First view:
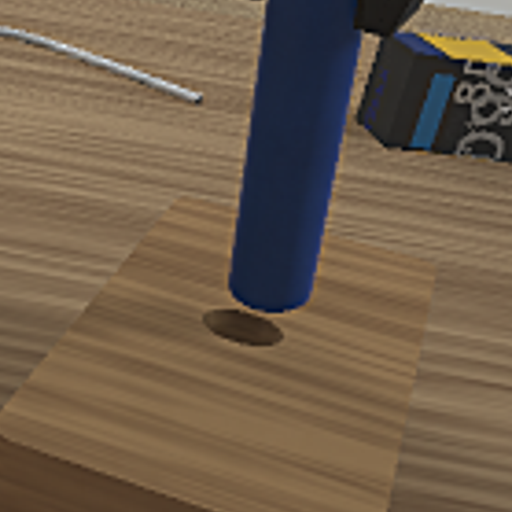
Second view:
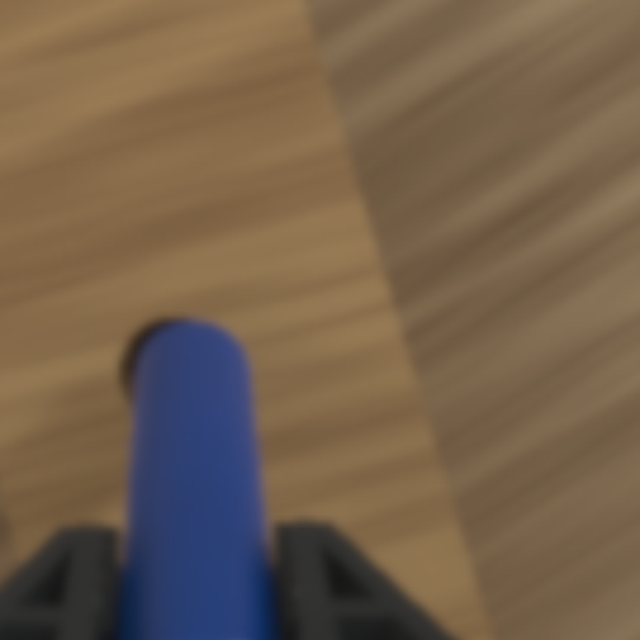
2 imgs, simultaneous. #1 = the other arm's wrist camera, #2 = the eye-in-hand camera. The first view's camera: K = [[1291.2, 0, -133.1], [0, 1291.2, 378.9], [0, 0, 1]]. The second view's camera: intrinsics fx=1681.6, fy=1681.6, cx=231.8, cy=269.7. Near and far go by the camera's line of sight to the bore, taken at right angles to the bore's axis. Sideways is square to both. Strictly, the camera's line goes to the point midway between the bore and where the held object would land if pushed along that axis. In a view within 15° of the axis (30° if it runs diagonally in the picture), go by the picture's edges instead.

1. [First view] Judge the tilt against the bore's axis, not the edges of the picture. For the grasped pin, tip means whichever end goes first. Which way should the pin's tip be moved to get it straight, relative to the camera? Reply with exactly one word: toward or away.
toward
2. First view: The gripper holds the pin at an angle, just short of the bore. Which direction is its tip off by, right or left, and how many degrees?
Right, 6 degrees
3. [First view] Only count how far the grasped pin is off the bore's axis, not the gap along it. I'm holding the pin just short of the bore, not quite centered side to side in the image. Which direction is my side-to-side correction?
Leftward.
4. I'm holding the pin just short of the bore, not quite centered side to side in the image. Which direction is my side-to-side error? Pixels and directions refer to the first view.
Rightward.
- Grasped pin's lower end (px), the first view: (269, 289)
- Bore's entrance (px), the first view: (242, 327)
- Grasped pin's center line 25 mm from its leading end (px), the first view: (289, 167)
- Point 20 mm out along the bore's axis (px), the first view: (274, 220)
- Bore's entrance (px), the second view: (174, 371)
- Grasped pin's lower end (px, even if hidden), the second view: (193, 371)
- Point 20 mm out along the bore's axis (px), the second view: (169, 375)
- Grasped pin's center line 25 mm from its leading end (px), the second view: (194, 455)
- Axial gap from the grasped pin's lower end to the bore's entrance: 8.2 mm
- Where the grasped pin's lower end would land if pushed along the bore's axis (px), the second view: (194, 370)
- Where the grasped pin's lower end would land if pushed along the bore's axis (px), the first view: (256, 332)
